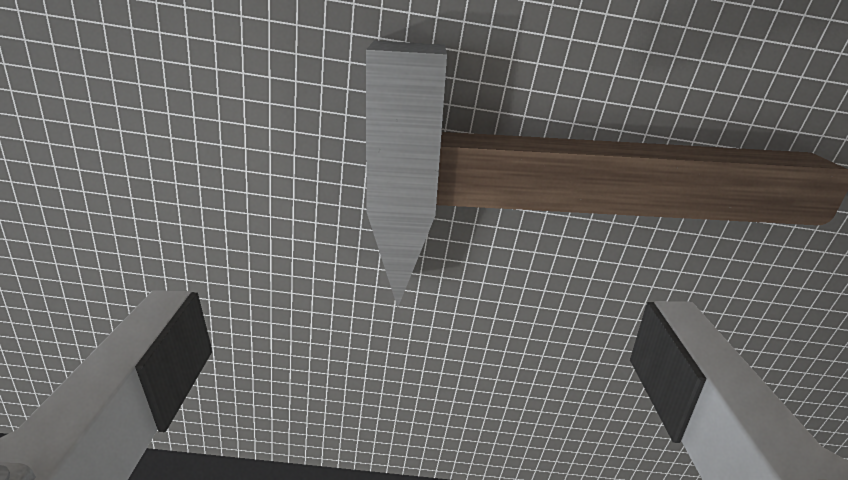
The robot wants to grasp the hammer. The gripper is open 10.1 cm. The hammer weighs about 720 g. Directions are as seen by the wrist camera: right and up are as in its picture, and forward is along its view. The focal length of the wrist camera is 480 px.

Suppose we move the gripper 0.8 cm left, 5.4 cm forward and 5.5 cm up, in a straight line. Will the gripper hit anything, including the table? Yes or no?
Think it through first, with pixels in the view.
Path of the gripper's tip: (421, 326) to (399, 139)
Height above the table: 13.0 cm to 5.6 cm
Nothing is in the way.
Answer: No

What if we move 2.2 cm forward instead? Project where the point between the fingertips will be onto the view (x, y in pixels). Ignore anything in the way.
(422, 312)

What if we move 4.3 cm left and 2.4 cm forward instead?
(270, 311)

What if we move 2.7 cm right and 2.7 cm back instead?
(572, 354)
